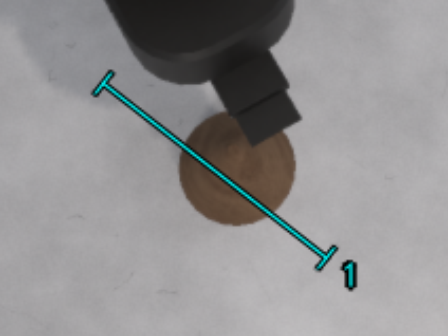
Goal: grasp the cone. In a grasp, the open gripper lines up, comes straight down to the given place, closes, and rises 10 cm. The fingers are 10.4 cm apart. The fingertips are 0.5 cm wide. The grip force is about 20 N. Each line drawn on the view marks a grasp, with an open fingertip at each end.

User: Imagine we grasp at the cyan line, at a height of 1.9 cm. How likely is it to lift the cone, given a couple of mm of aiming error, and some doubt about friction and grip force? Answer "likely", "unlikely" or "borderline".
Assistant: unlikely
